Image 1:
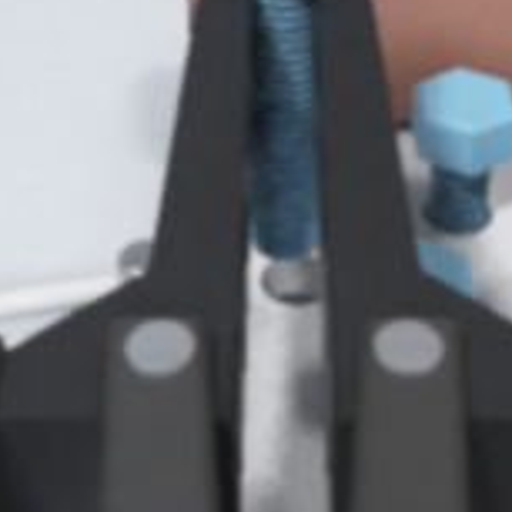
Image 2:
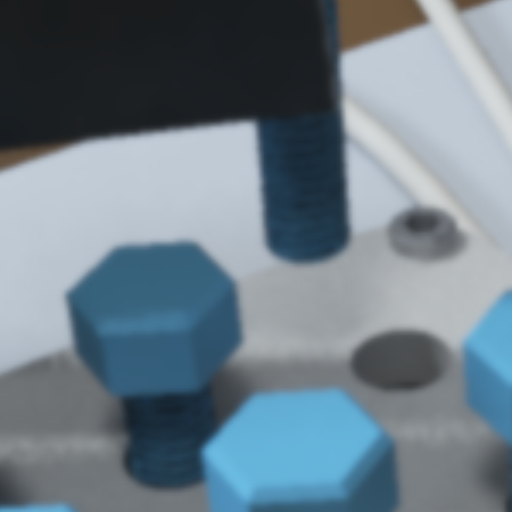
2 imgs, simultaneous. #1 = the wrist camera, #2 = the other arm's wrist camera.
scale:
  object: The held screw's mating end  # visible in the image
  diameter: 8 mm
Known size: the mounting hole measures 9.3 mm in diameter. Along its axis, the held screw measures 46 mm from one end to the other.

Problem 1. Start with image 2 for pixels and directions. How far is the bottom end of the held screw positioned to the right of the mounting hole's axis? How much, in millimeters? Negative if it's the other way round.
-7.4
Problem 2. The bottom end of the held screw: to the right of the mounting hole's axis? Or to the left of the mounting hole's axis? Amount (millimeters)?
7.4 mm left
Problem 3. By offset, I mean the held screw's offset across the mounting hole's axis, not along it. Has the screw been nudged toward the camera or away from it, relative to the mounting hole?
Away from it
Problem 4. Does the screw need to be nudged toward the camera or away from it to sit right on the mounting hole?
Toward it
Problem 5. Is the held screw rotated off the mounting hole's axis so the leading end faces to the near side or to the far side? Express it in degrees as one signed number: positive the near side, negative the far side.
0
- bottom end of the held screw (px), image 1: (284, 241)
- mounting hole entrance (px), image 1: (296, 280)
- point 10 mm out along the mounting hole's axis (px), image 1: (297, 216)
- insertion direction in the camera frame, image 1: [0.00, 0.88, 0.47]
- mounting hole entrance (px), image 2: (401, 359)
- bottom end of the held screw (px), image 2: (307, 241)
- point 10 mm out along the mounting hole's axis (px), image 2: (394, 269)
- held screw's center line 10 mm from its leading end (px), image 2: (301, 145)
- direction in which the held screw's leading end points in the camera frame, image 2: [0.07, 0.85, 0.52]
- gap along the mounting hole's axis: 12.5 mm
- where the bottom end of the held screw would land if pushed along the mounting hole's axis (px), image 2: (319, 353)
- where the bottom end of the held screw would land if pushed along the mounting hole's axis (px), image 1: (284, 323)
